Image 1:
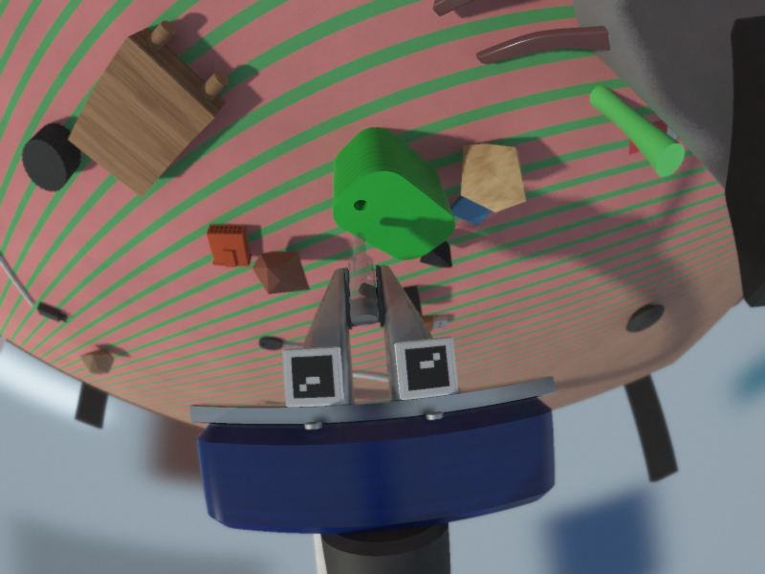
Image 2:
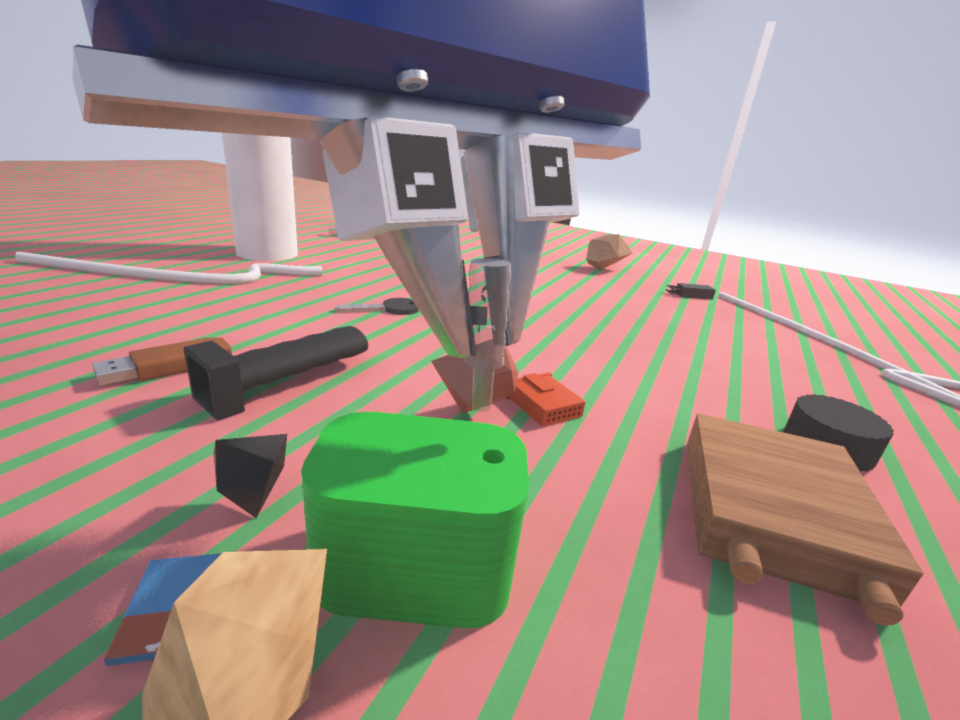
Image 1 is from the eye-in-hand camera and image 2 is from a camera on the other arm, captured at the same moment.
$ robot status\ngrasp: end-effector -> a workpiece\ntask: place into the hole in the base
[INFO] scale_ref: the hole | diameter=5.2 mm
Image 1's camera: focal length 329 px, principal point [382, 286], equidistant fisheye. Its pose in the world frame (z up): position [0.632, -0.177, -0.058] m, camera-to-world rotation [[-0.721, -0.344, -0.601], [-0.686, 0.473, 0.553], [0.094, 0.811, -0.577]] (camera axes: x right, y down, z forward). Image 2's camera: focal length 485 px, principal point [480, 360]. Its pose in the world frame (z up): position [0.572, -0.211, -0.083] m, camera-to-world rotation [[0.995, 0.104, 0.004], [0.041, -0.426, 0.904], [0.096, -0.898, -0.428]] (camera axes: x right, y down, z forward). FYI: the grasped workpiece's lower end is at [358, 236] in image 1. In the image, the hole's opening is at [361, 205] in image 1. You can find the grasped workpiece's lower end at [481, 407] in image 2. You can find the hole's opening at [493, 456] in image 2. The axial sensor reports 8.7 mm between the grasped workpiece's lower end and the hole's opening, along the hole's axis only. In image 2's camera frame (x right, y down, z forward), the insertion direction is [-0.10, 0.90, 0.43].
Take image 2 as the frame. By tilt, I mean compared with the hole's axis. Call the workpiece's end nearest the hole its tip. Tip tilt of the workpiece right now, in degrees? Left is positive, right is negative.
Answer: -3°
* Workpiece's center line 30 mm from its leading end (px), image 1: [364, 310]
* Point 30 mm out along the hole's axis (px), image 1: [366, 270]
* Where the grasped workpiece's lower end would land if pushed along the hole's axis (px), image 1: [357, 220]

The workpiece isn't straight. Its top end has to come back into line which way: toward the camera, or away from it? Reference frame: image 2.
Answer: toward

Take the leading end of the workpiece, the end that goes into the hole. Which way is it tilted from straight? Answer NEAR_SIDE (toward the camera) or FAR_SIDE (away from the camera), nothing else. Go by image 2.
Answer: NEAR_SIDE
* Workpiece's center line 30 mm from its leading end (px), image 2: [489, 279]
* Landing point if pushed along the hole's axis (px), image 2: [477, 438]

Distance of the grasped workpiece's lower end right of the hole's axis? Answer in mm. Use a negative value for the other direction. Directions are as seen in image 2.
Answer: -4.0

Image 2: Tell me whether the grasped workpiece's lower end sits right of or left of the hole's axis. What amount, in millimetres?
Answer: Left, 4.0 mm
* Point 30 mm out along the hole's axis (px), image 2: [509, 334]

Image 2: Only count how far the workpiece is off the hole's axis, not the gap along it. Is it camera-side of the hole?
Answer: No.
